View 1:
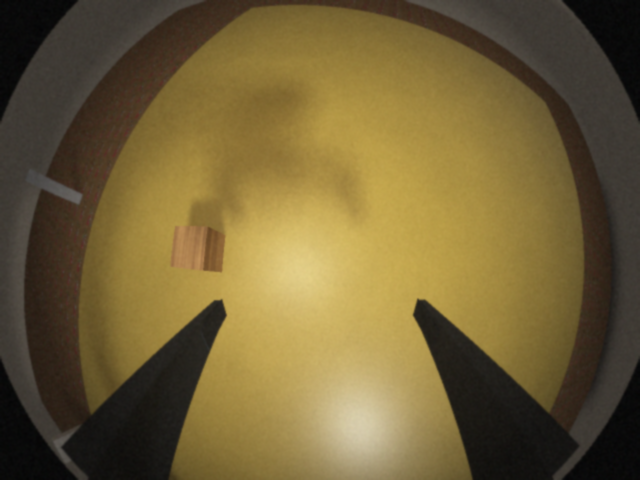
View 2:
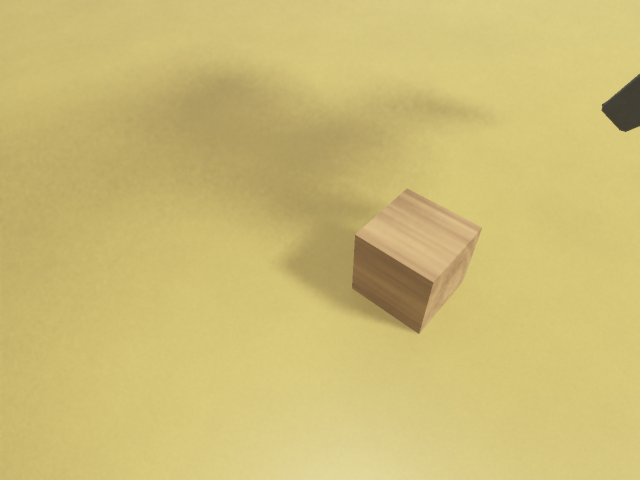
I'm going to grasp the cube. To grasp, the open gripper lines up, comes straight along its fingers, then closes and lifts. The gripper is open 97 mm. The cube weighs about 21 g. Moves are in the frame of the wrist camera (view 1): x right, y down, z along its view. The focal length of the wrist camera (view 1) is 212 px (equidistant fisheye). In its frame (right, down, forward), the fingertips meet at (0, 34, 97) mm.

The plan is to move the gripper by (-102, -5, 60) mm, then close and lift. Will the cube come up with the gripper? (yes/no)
no

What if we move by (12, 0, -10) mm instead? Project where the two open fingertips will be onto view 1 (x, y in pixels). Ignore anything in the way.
(238, 316) and (444, 310)

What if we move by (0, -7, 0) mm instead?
(223, 294) and (415, 294)

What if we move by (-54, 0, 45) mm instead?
(188, 283) and (311, 289)

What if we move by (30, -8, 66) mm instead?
(296, 273) and (414, 271)

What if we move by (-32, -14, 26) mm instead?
(198, 270) and (348, 273)

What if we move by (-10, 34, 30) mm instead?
(235, 339) and (377, 342)

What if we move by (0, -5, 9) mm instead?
(231, 294) and (408, 294)

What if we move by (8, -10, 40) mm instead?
(259, 276) and (402, 275)
